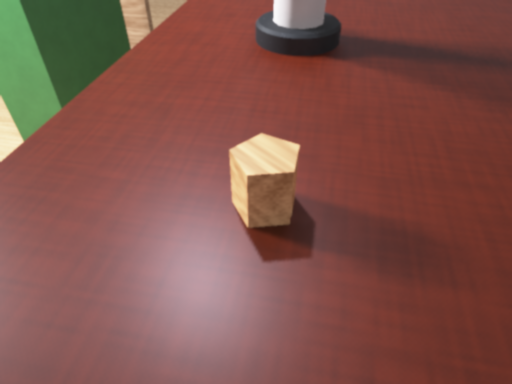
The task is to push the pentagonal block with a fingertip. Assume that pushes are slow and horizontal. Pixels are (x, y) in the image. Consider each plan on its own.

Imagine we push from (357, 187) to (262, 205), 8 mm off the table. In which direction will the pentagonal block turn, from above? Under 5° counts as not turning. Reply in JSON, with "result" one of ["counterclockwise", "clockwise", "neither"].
{"result": "clockwise"}

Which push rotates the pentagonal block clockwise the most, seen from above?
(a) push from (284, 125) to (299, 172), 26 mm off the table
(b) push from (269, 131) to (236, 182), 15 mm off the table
(a)

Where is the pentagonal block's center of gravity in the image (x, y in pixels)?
(265, 181)

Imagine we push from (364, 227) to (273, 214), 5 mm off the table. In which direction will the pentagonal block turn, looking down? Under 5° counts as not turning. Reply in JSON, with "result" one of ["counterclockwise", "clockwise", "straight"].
{"result": "clockwise"}

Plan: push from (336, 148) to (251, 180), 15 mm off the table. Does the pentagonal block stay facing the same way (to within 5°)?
No

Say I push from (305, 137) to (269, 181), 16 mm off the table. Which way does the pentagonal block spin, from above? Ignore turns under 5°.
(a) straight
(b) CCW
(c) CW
a

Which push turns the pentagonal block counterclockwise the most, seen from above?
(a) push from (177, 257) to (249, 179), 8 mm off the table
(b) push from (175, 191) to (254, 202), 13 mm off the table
(b)
